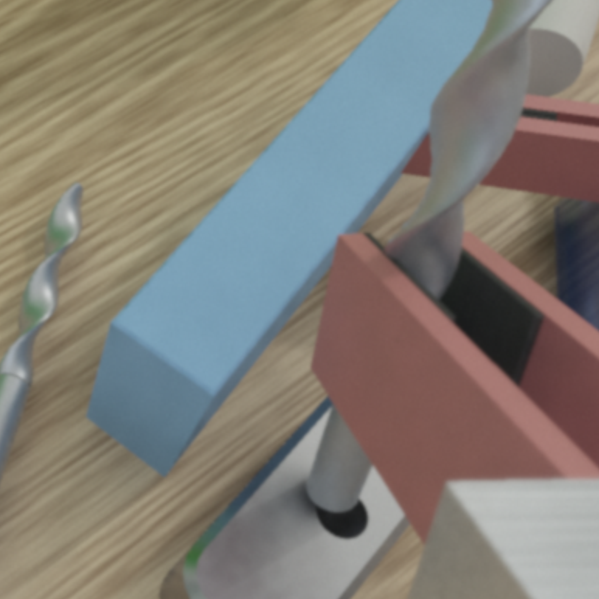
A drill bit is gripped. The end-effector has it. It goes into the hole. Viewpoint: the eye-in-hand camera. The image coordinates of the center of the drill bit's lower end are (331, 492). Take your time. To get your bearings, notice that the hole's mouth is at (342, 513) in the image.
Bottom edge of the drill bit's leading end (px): (336, 510)
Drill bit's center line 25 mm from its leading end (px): (362, 409)
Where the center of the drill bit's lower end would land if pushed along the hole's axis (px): (328, 494)
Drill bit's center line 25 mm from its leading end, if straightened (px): (389, 447)
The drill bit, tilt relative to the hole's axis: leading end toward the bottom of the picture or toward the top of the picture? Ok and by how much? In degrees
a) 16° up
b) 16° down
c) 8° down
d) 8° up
b
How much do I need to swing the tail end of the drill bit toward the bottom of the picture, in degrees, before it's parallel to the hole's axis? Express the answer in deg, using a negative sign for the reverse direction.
+16
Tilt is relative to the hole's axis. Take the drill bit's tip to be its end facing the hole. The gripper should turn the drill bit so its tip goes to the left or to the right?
So the tip goes to the left.
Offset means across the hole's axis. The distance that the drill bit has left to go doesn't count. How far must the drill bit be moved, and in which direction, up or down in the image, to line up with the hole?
3.4 mm down
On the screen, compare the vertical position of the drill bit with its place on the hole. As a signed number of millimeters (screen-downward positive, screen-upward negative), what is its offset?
-3.4 mm
